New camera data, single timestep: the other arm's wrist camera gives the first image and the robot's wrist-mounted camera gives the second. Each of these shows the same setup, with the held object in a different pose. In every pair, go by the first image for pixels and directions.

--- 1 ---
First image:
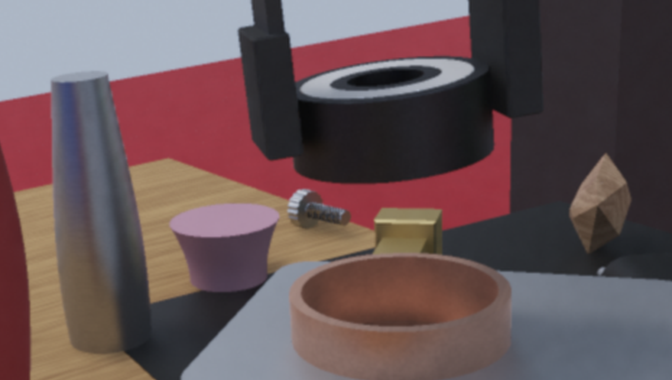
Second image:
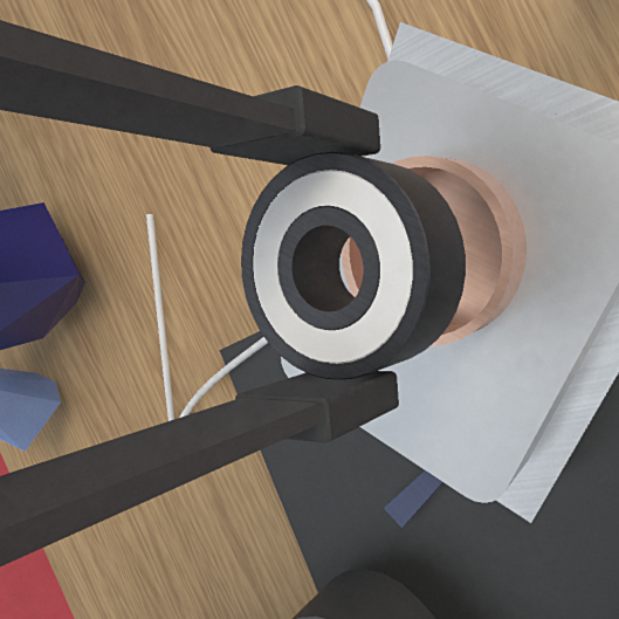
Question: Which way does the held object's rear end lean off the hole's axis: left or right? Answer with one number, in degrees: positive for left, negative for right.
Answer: 3
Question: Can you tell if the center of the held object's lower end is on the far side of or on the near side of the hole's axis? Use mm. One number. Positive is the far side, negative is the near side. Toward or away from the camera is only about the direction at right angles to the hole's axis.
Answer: 2.8
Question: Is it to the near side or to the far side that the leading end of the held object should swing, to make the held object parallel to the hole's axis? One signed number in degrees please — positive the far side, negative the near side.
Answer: -1
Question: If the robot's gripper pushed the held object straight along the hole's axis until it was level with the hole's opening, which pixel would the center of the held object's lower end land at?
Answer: (394, 284)

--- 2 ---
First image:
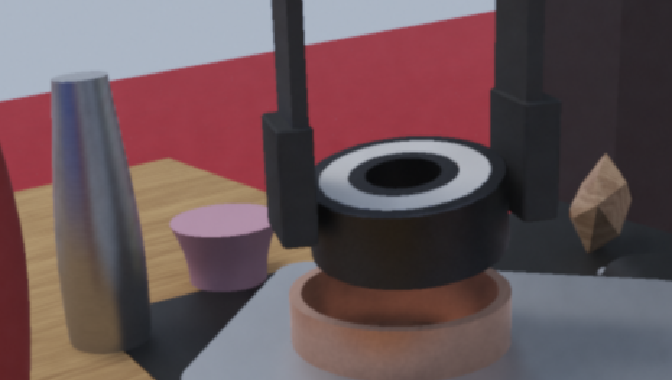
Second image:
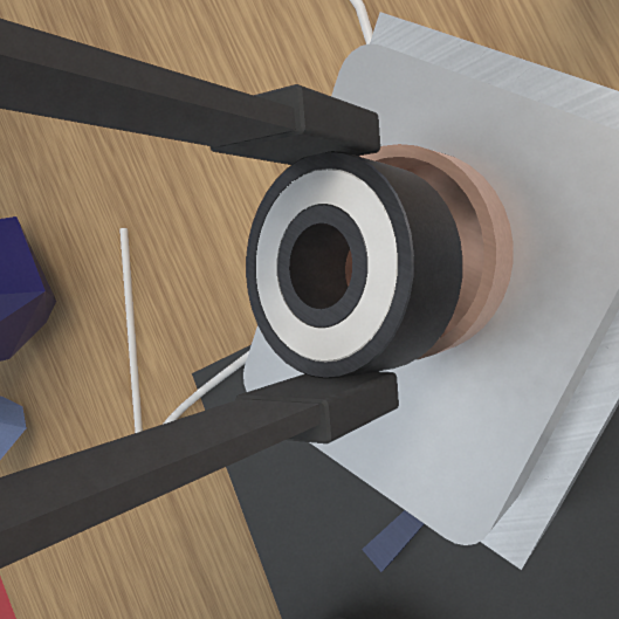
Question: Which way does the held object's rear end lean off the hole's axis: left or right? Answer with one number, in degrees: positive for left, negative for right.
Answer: 3
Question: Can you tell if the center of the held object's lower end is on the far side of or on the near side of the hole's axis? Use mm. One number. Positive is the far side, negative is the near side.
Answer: 1.6
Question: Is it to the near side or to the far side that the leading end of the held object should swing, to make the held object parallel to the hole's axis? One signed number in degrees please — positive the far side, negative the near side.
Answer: -9
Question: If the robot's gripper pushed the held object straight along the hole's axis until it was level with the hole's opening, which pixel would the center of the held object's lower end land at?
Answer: (408, 286)

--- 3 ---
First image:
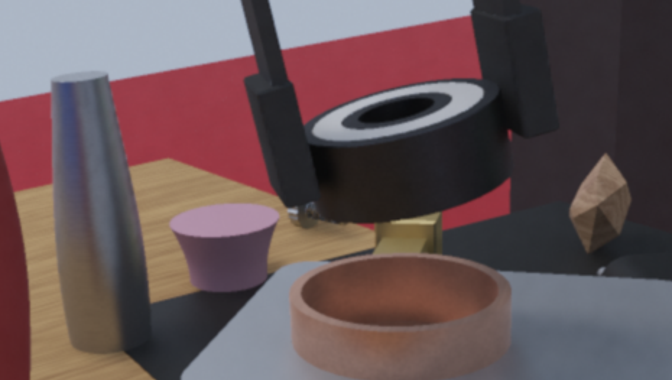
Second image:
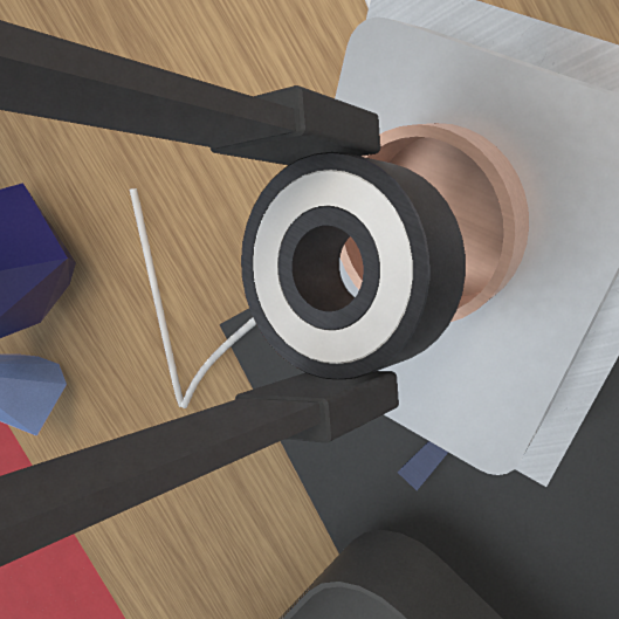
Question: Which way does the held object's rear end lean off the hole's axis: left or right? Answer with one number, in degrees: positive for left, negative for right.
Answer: 10
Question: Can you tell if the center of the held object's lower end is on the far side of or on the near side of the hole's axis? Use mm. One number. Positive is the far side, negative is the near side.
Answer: 0.9
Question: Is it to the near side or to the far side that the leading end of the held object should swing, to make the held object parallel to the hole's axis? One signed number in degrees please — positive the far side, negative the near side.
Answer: -3
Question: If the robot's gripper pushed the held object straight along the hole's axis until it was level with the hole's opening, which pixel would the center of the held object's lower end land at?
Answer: (413, 287)

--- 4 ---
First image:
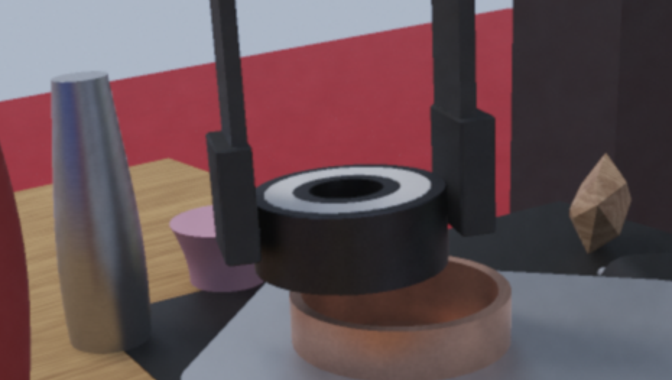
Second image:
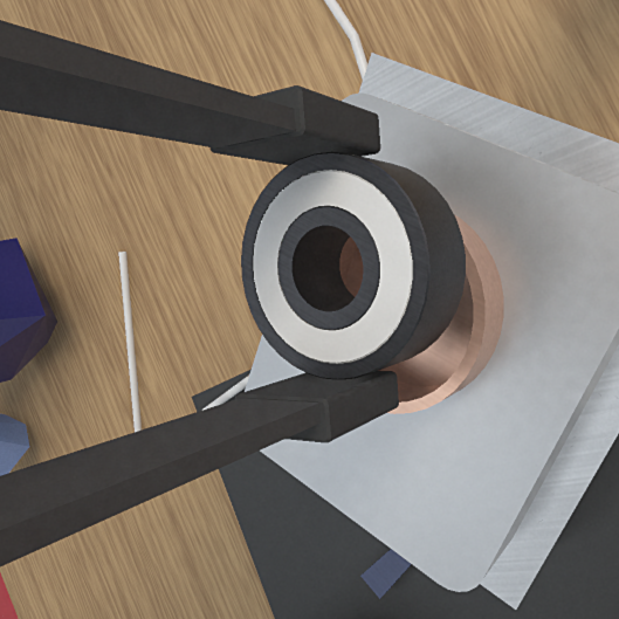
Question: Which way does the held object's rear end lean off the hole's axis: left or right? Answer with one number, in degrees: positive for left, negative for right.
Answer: 1
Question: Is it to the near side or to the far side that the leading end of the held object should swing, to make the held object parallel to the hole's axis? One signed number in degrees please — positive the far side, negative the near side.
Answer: 0
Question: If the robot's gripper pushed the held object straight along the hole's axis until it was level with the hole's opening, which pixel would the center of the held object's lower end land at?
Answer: (351, 290)

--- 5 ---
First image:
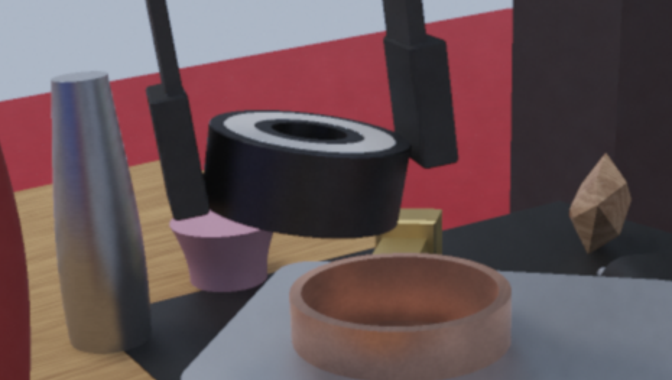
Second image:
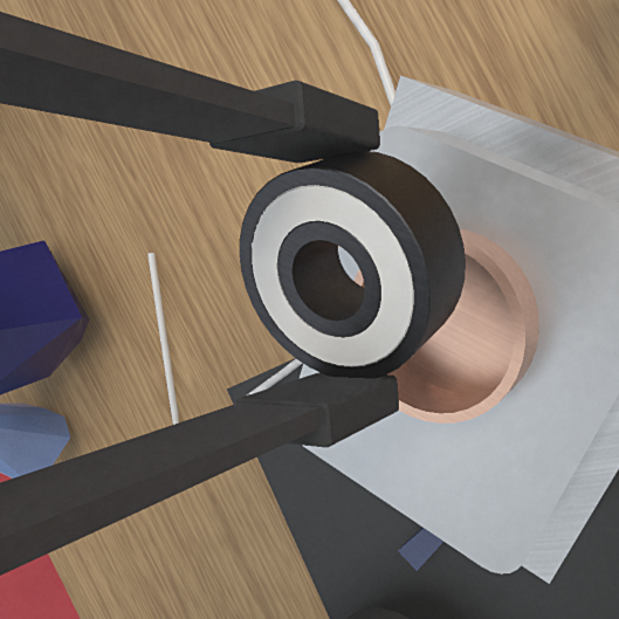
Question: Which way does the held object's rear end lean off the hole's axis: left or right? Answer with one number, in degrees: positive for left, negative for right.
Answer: -11
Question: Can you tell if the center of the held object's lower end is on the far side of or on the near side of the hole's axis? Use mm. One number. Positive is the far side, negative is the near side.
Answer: -5.6
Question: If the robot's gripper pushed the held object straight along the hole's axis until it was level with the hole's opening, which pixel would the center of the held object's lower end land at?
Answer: (303, 300)

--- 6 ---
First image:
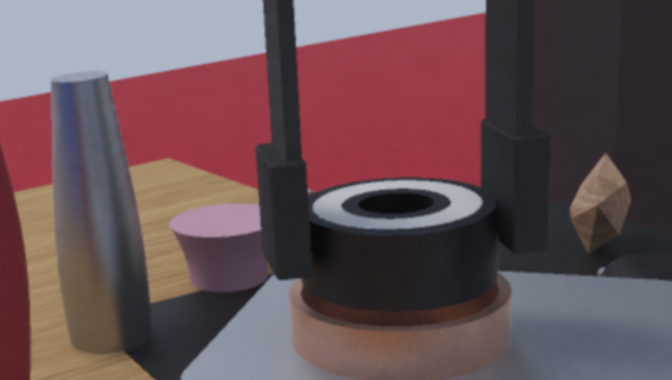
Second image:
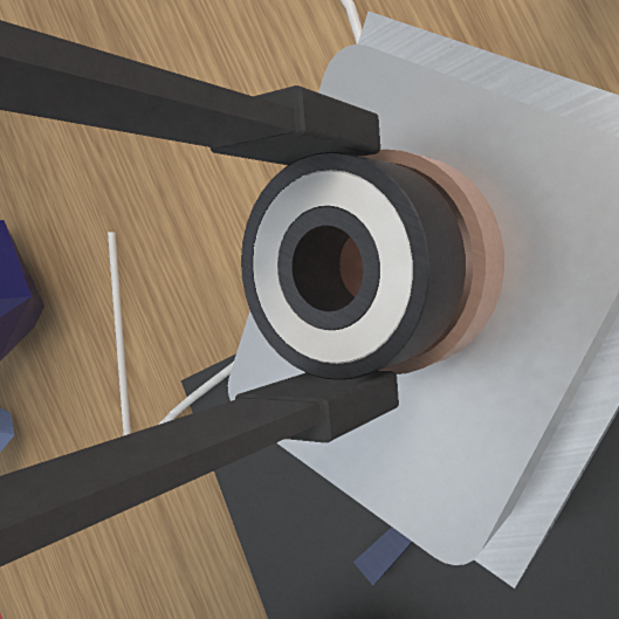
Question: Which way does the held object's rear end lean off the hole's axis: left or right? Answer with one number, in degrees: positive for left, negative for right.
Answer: 0
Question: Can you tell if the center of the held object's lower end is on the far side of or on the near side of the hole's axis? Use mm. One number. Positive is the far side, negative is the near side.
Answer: 0.0
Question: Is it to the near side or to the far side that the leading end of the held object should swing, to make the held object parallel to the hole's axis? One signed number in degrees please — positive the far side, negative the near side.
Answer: 0
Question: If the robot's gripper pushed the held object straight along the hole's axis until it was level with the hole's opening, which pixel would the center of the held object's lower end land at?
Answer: (397, 288)
